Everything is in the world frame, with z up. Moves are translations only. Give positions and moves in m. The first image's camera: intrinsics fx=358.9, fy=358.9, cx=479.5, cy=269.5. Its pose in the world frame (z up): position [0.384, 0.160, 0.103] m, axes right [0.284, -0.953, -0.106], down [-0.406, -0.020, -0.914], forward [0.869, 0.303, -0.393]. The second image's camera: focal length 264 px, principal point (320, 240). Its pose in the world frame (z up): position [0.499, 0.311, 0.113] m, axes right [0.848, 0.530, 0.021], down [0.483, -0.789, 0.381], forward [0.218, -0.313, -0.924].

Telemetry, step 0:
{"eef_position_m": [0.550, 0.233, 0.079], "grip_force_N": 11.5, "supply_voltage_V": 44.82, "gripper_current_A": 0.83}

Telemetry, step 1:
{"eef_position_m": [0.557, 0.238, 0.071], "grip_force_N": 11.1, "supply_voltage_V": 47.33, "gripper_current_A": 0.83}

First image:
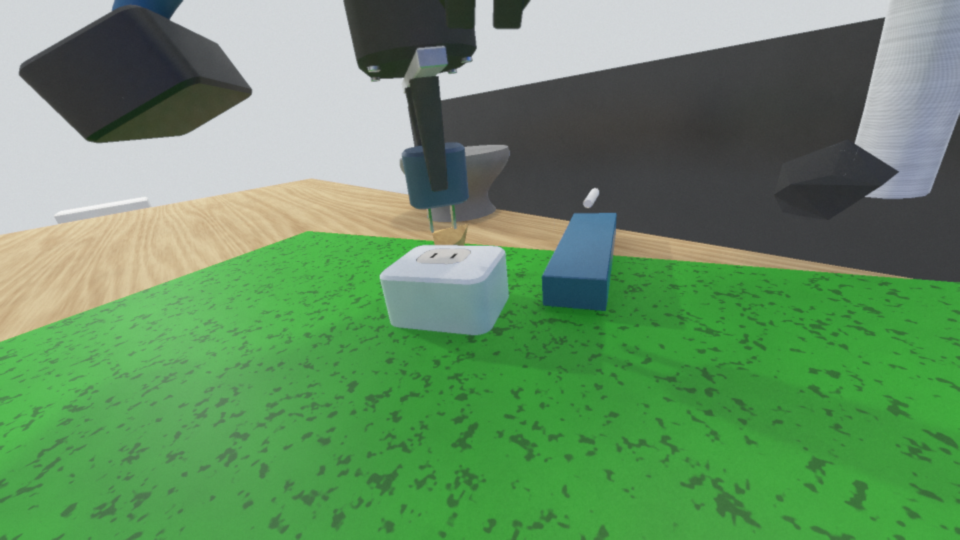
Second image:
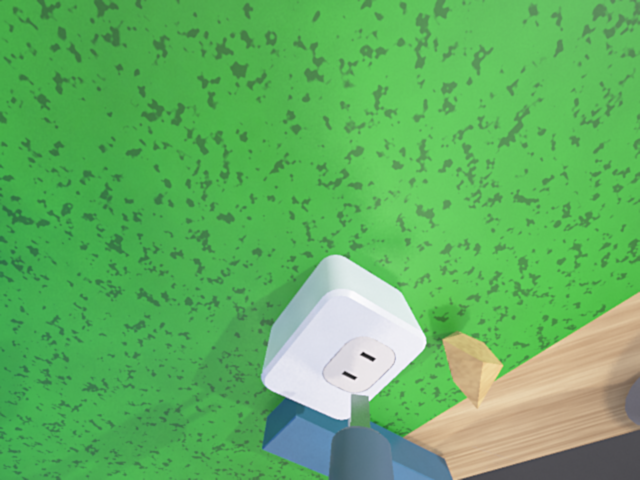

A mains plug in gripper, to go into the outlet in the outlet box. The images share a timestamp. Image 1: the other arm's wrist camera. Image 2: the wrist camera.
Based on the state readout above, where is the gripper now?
[0.557, 0.238, 0.071]
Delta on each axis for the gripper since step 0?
[0.007, 0.005, -0.008]
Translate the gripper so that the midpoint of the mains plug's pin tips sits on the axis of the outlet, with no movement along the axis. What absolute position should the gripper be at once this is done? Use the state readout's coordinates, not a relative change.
[0.558, 0.241, 0.071]
